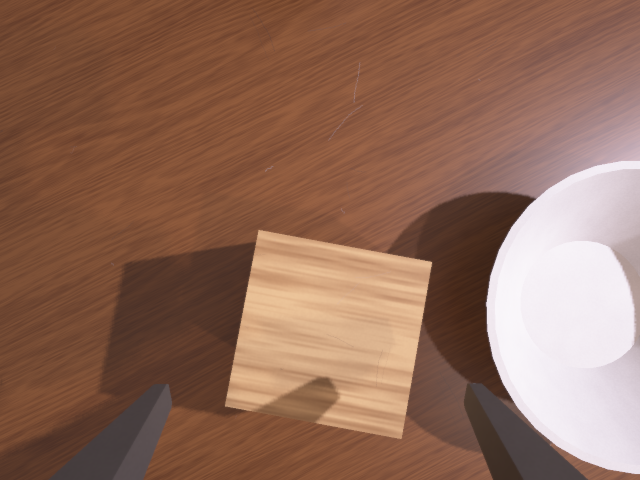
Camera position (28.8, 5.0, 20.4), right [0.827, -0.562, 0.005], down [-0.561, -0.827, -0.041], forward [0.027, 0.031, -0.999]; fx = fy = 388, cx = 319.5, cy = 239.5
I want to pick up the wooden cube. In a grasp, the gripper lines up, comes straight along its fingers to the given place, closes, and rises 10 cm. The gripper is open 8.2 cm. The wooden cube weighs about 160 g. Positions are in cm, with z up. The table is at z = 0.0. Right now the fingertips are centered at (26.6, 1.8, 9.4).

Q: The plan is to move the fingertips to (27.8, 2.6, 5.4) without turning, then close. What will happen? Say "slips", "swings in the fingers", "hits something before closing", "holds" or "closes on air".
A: holds

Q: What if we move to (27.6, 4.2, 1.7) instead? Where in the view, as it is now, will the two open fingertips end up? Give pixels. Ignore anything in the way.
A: (220, 283) and (391, 283)

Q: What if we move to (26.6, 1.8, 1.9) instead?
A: (230, 336) and (404, 336)
